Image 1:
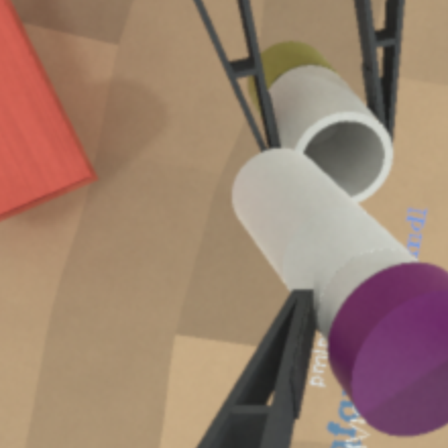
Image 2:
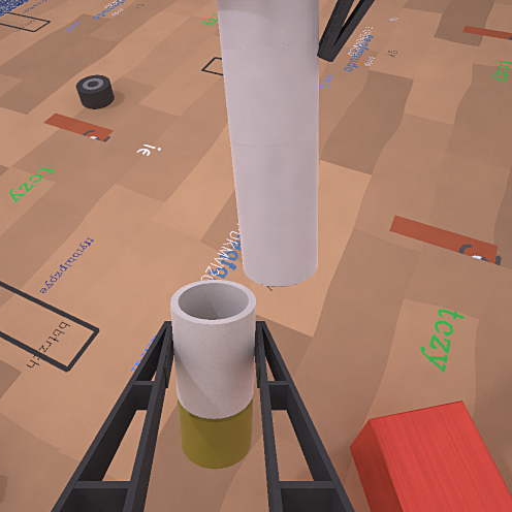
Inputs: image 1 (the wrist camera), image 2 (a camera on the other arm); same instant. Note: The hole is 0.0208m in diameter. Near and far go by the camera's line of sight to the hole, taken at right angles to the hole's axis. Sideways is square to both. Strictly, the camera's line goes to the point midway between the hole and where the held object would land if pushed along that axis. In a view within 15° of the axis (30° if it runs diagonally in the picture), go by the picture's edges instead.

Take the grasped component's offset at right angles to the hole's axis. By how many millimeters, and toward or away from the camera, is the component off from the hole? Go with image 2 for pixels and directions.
2.7 mm toward the camera.

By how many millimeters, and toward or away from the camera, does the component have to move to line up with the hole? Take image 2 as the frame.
2.7 mm away from the camera.

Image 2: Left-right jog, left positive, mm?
18.8 mm

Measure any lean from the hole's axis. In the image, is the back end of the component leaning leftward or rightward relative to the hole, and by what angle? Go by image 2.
Leftward, 6°

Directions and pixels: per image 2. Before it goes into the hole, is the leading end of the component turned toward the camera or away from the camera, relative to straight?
away
